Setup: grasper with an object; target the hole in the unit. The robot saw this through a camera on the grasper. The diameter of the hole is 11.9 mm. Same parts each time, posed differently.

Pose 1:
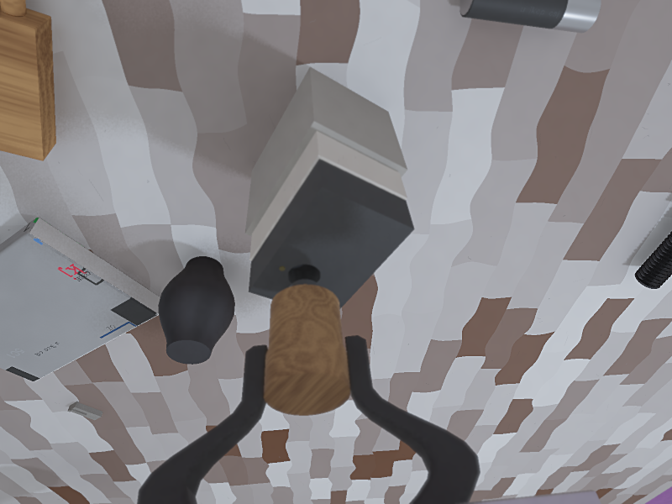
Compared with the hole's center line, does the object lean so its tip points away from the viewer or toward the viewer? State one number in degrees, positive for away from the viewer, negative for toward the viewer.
0
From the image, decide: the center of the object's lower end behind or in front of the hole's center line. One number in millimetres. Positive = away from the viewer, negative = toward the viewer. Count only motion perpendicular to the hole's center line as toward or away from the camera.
0.0
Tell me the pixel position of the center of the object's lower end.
(304, 289)

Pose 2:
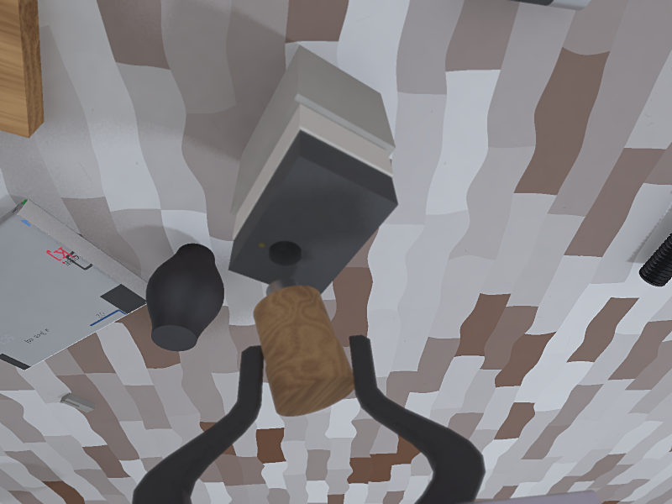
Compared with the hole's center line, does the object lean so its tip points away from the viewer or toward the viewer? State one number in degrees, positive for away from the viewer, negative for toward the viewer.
-7
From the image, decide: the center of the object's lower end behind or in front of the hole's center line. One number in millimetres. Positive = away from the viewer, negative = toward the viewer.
6.8
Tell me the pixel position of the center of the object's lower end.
(281, 287)

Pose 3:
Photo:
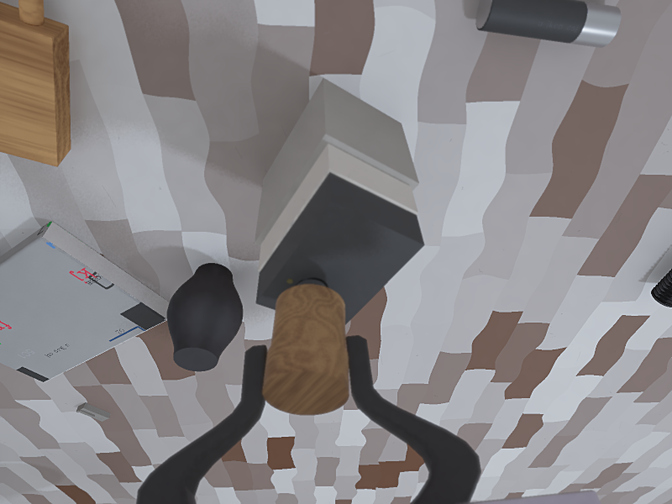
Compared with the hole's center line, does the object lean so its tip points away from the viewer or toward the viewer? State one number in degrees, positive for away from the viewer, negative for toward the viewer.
0
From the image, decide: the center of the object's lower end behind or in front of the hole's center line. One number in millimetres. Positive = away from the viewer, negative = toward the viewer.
-2.0
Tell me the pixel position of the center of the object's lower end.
(311, 289)

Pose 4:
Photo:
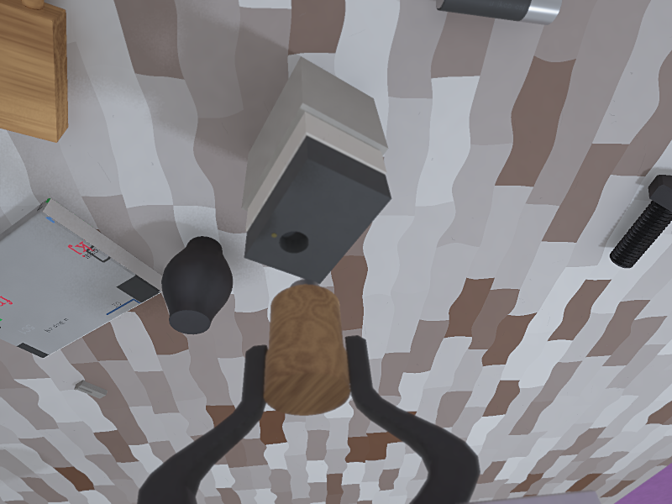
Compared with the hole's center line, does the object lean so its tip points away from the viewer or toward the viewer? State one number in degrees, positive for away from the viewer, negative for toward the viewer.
0
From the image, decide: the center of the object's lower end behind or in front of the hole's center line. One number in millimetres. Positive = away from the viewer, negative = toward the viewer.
-3.9
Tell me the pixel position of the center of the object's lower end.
(304, 289)
